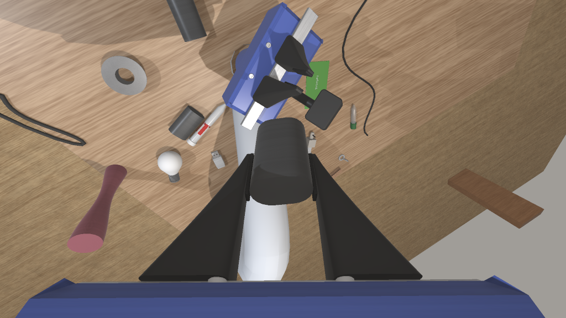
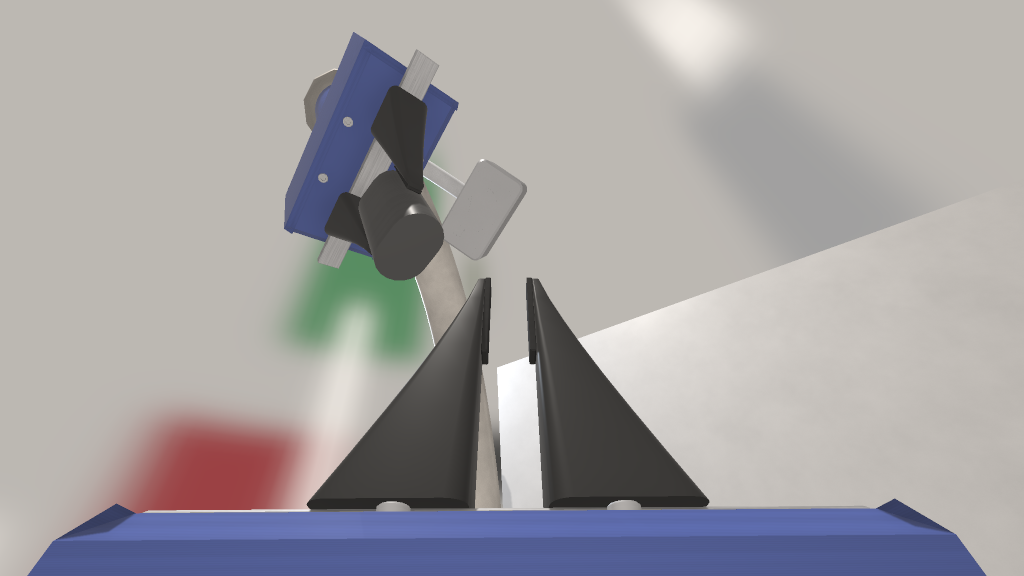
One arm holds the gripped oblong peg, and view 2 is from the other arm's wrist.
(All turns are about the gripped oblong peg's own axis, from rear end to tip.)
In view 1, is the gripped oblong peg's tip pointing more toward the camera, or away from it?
away
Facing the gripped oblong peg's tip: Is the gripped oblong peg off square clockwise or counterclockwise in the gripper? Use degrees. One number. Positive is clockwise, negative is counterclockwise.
9
